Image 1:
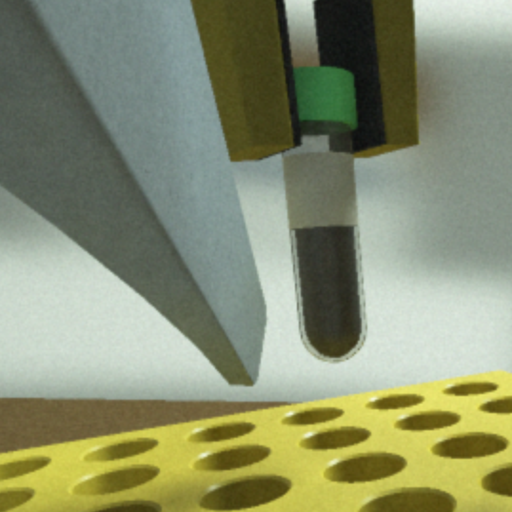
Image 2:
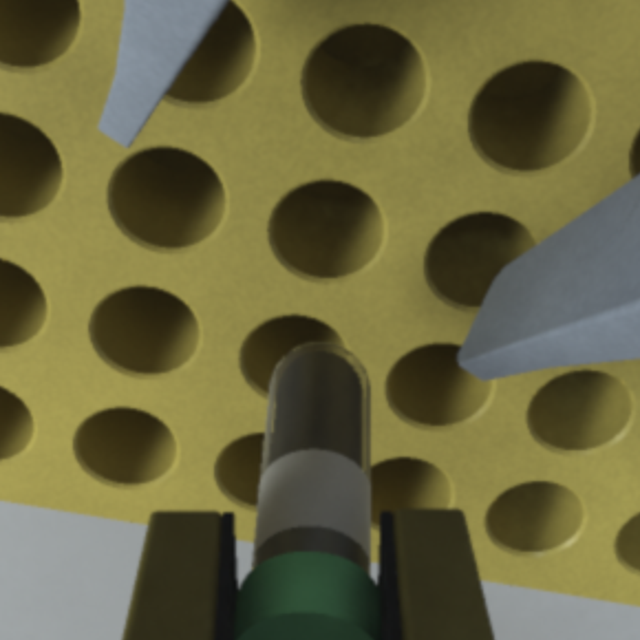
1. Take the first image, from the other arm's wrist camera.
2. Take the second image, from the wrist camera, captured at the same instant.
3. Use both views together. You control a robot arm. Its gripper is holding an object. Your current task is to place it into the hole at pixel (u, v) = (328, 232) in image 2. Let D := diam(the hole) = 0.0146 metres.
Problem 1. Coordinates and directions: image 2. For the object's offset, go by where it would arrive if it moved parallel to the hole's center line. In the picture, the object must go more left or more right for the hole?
More right
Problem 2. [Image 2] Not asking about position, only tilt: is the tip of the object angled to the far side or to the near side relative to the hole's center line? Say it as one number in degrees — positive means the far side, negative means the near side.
-1
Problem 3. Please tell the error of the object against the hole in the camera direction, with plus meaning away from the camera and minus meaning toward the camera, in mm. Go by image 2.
+7.8 mm
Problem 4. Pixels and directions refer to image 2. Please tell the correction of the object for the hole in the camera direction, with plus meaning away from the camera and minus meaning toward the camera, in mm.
-7.8 mm
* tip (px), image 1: (336, 361)
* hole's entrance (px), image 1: (363, 466)
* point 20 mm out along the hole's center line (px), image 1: (352, 357)
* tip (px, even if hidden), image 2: (321, 363)
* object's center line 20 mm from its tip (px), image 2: (316, 467)
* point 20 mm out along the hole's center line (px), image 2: (327, 318)
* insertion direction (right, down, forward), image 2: [0.01, -0.64, 0.77]
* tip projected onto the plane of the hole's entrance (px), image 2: (322, 283)
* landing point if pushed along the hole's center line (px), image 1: (346, 455)
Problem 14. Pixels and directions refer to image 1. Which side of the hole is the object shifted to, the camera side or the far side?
The far side, 7.3 mm.
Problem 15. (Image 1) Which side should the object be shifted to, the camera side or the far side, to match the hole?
The camera side, 7.3 mm.
